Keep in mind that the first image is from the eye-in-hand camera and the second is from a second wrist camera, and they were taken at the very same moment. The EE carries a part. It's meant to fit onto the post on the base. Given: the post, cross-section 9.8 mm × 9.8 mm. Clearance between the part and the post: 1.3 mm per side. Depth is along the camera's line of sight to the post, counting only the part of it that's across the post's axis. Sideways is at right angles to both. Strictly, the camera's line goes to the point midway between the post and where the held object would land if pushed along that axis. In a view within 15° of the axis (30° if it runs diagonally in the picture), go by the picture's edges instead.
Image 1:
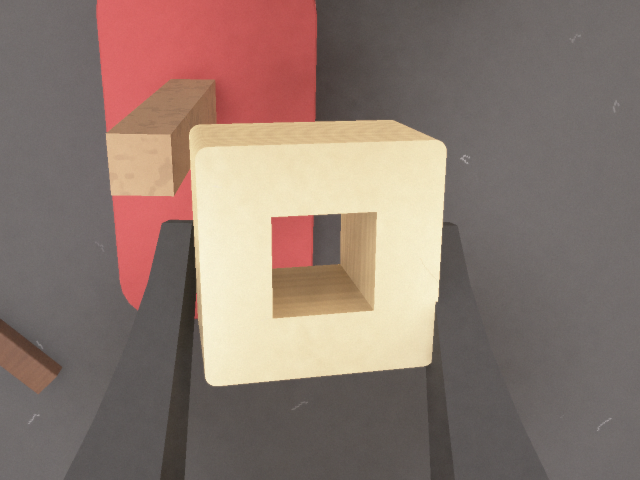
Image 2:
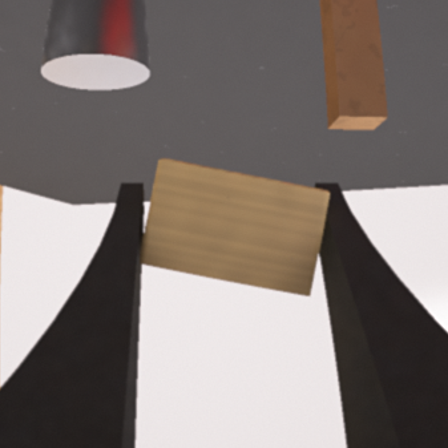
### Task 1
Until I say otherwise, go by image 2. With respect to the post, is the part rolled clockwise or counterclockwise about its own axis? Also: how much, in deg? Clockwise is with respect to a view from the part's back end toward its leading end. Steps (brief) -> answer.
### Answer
Across its leading end, its midline runs from (161, 167) to (314, 197)
Matched to the post, that would run from (161, 167) to (314, 197)
So it's rolled about 0°
Answer: 0°

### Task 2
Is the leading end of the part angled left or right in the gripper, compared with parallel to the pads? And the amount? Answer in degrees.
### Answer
right, 11°

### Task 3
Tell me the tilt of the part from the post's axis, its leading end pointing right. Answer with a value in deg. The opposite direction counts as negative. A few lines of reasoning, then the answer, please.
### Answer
Leading end at (238, 182)
10 mm back along its center line: (228, 236)
If it were straight, that would be at (239, 236)
The difference has a component of 11.2 px left
At about 5.44 px/mm, that's 11.2 / 5.44 = 2.1 mm
Its back end leans asin(2.1 / 10) = 12° that way, so its leading end points right
Answer: 12

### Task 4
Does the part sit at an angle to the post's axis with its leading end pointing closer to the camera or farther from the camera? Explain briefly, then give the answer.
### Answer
Leading end at (238, 182)
10 mm back along its center line: (228, 236)
If it were straight, that would be at (239, 236)
The difference has a component of 0.2 px farther from the camera
At about 0.74 px/mm, that's 0.2 / 0.74 = 0.3 mm
Its back end leans asin(0.3 / 10) = 2° that way, so its leading end points closer to the camera
Answer: closer

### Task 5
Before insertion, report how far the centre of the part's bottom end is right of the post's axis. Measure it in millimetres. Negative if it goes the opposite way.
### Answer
-23.2

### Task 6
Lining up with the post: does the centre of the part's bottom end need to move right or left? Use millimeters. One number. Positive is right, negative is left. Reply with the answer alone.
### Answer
23.2

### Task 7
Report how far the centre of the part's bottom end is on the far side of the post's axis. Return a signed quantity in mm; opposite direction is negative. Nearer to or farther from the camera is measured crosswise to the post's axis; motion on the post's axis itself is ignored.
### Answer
-9.4

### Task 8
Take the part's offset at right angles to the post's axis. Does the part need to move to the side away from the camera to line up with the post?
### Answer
Yes
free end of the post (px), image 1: (140, 165)
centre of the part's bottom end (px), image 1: (297, 225)
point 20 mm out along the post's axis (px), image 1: (105, 206)
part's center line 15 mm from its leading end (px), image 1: (319, 258)
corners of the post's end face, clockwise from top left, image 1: (105, 133), (170, 134), (174, 196), (111, 195)
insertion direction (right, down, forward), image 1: [-0.01, -0.36, 0.93]
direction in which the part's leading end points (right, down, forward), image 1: [-0.21, -0.29, 0.93]
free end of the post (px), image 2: (357, 123)
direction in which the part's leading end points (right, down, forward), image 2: [0.20, -0.97, 0.10]
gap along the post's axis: 12.8 mm
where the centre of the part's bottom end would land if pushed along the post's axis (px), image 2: (237, 115)
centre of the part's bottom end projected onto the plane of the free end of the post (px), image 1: (299, 197)

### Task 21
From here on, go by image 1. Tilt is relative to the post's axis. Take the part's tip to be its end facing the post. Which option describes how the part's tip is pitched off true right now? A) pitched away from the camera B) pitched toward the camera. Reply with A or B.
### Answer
A

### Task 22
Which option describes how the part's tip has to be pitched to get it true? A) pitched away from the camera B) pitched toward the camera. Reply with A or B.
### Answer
B
